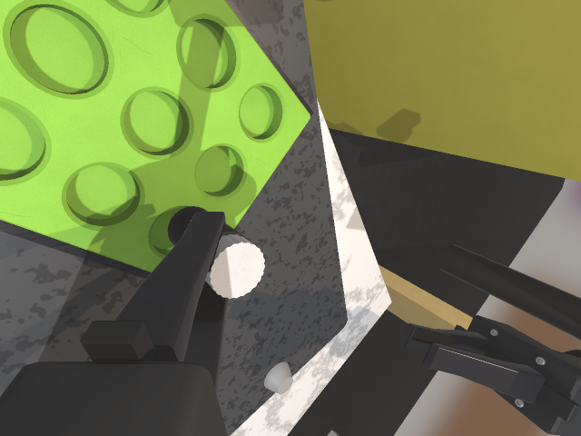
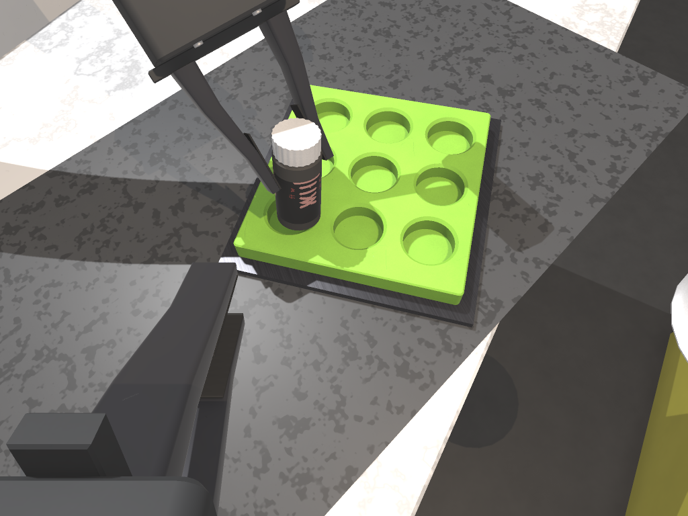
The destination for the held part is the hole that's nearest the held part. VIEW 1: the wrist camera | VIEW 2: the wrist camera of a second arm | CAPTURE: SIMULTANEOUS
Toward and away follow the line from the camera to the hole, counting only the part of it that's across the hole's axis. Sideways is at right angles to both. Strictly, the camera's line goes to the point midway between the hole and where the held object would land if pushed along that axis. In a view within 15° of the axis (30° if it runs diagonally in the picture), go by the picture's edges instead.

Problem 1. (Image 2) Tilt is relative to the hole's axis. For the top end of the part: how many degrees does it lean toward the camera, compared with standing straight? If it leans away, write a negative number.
-5°

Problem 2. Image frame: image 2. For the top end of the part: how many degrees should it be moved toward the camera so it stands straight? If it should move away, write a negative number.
+5°

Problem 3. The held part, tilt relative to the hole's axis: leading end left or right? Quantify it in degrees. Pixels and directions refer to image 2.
6° left

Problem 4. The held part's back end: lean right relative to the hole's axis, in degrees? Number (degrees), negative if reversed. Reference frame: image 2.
6

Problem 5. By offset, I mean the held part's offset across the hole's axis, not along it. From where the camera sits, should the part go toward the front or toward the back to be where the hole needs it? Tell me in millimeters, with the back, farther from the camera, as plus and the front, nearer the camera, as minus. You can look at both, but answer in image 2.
+5.6 mm

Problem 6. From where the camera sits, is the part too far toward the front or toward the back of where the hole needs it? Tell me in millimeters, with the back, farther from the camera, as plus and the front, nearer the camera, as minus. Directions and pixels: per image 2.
-5.6 mm
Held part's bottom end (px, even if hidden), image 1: [190, 227]
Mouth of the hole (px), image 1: [179, 233]
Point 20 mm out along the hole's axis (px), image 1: [192, 247]
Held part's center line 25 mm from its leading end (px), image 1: [204, 240]
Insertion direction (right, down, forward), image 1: [-0.62, -0.36, 0.70]
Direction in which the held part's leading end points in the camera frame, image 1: [-0.57, -0.26, 0.78]
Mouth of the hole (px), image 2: [291, 211]
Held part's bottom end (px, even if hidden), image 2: [298, 215]
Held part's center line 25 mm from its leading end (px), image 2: [298, 189]
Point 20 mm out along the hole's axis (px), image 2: [287, 193]
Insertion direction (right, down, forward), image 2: [0.04, 0.51, 0.86]
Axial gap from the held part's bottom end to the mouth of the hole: 1.8 mm
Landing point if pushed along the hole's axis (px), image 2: [299, 217]
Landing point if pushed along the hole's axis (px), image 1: [189, 226]
